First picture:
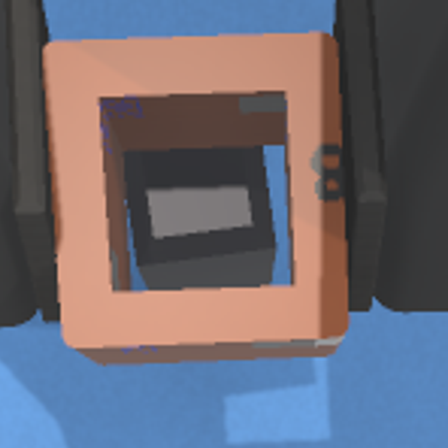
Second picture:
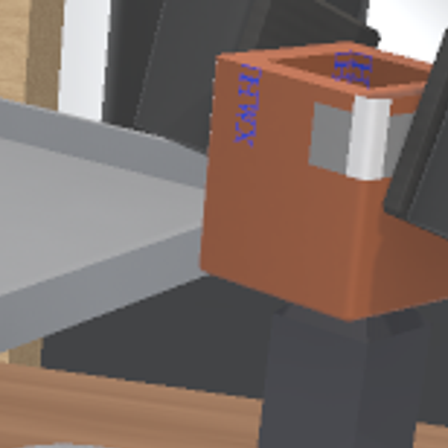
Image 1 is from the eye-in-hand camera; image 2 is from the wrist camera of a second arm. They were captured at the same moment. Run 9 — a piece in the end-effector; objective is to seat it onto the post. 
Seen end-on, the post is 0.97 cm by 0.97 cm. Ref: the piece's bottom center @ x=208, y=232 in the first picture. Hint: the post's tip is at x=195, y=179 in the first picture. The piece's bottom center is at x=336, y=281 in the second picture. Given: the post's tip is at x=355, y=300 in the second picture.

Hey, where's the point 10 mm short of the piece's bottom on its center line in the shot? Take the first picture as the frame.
x=202, y=210

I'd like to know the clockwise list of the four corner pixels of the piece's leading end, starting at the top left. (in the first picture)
x=73, y=103, x=327, y=94, x=338, y=356, x=91, y=366

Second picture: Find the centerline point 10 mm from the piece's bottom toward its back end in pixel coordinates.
x=350, y=158

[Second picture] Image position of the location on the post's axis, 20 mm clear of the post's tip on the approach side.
x=388, y=53

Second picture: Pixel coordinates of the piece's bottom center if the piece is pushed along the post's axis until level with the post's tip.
x=333, y=309

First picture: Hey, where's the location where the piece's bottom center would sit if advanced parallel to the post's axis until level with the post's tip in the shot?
x=208, y=236

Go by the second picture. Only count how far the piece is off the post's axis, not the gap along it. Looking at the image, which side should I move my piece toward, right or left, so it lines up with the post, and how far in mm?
Right, 1.8 mm

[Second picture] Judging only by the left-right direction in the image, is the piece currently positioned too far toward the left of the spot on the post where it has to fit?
Yes

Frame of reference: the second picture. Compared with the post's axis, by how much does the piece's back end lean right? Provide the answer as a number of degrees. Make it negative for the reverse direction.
-1

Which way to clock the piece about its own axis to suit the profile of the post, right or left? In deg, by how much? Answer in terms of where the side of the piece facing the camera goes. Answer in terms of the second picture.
5° right

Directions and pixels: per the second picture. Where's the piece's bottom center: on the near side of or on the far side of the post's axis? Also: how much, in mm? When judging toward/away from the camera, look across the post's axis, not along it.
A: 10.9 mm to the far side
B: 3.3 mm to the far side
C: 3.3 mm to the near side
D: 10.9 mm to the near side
C

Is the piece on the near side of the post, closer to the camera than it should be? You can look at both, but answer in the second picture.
Yes

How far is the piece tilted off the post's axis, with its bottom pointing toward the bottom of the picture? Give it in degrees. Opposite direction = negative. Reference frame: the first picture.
0

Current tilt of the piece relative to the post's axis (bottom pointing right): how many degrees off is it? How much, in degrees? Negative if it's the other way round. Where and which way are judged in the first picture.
1
